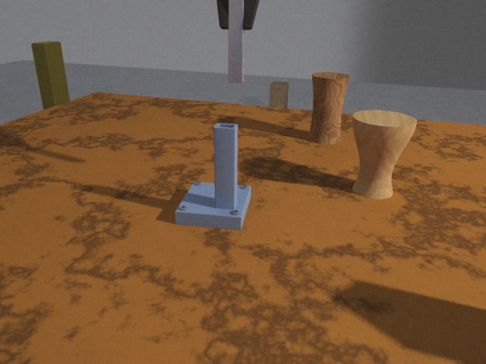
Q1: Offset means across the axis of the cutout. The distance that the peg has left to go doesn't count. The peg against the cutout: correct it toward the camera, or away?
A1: toward the camera
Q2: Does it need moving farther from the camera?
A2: No.
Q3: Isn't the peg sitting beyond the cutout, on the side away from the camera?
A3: Yes
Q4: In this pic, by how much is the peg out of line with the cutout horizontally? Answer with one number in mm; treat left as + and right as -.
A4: -8.4 mm
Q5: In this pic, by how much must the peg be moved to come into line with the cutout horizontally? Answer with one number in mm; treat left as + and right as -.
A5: +8.4 mm
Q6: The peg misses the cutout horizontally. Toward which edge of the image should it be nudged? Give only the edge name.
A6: left
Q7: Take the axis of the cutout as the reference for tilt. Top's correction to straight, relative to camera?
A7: 6° toward the camera.
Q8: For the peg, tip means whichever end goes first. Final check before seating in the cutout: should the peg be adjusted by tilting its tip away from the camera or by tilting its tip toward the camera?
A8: It should be adjusted by tilting its tip 6° away from the camera.
